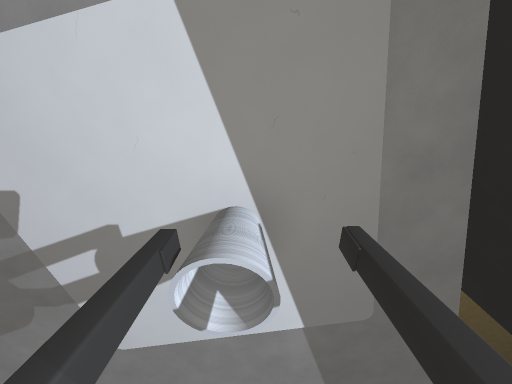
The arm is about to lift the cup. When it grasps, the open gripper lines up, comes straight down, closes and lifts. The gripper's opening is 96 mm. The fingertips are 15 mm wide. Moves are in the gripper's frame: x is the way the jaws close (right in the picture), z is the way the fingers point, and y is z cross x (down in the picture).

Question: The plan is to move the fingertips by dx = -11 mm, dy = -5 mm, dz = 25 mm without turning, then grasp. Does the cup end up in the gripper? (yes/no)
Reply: no

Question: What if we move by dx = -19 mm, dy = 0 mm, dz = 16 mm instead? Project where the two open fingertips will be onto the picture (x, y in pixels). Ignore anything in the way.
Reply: [160, 224] and [302, 222]

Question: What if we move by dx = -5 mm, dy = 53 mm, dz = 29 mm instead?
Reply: [197, 268] and [310, 267]
